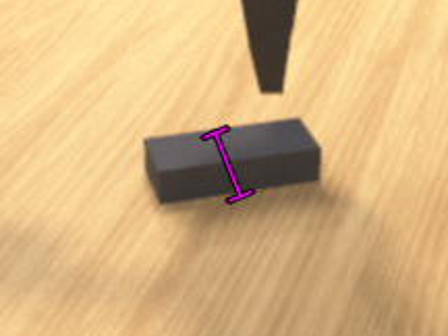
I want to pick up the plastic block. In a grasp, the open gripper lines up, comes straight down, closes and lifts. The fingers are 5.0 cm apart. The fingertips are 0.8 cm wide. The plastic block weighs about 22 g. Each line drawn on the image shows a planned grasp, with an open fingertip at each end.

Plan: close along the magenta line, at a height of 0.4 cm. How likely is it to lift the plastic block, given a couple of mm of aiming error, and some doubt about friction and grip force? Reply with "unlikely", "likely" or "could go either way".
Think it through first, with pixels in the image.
Open fingertips: [215, 133] and [240, 196]
Way in: clear.
The fingers overlap it by 1.1 cm from their tips.
Width at the pads: 2.6 cm
Once gripped, the pads press on it head-on.
Weight: about 22 g
Center of mass: [232, 159], 0.1 cm horizontally from the middle of where it's gripped
The pads can hold that.
Answer: likely
